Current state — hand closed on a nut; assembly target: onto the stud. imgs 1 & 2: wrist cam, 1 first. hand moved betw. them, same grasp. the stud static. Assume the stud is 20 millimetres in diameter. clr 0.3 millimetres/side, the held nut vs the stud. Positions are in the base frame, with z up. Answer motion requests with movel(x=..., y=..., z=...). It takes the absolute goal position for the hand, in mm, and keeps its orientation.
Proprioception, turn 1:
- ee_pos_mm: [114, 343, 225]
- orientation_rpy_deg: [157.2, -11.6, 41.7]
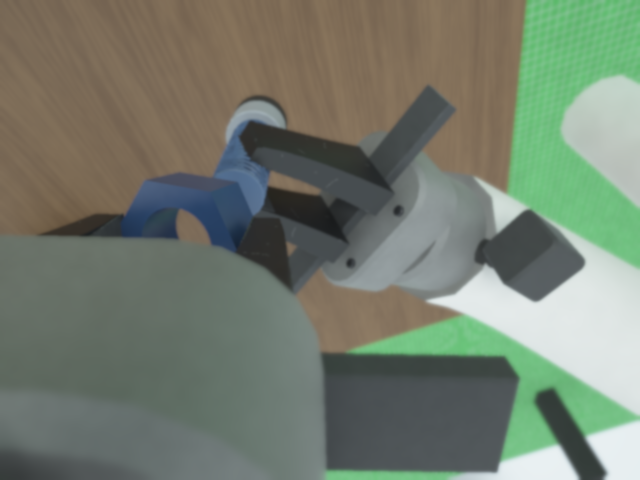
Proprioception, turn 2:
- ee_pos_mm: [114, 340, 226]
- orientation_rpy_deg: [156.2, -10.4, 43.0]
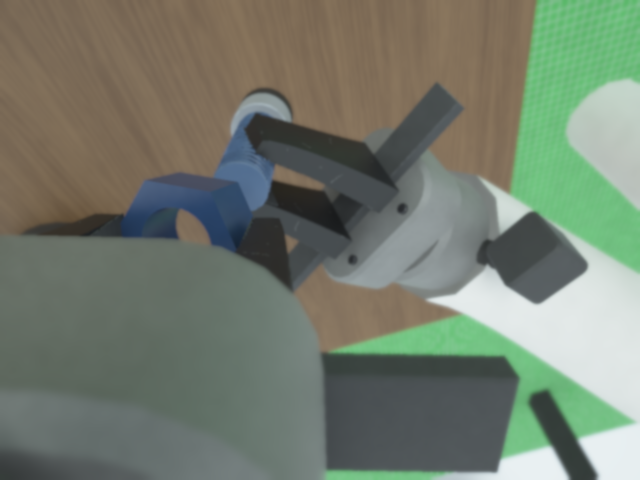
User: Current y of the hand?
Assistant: 340
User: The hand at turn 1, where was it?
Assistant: [114, 343, 225]
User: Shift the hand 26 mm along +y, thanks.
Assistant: movel(x=114, y=366, z=226)
